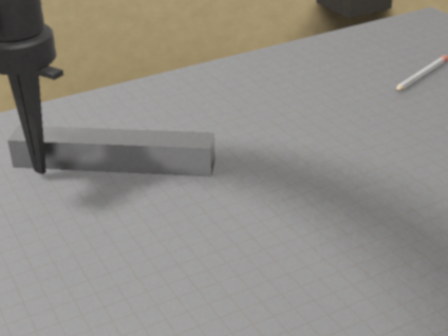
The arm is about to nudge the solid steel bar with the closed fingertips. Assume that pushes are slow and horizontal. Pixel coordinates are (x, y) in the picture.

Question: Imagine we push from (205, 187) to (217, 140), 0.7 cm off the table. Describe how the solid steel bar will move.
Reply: It slides, and turns counterclockwise by about 25° (seen from above).
